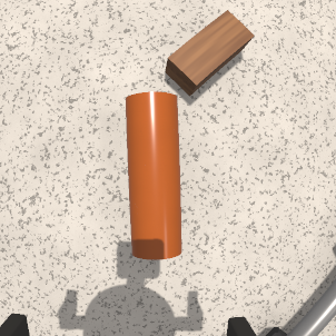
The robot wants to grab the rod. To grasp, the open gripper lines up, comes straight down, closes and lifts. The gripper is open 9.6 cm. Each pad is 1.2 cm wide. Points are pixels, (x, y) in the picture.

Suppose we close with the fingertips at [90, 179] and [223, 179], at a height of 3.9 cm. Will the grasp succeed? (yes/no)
no
